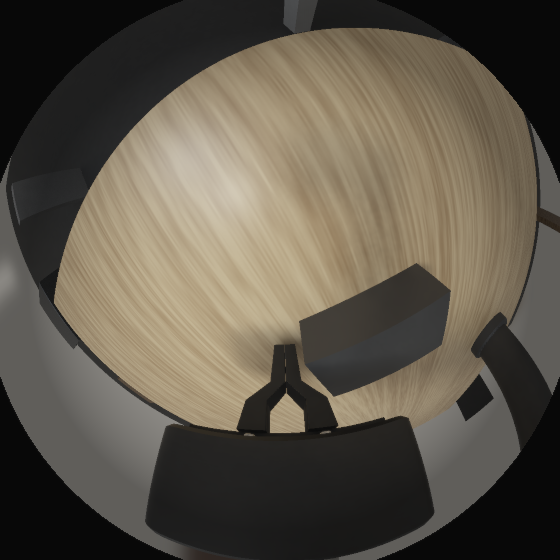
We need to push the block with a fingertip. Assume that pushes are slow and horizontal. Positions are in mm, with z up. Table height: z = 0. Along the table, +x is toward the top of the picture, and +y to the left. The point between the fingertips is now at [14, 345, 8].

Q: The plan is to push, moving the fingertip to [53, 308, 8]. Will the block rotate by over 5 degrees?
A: Yes
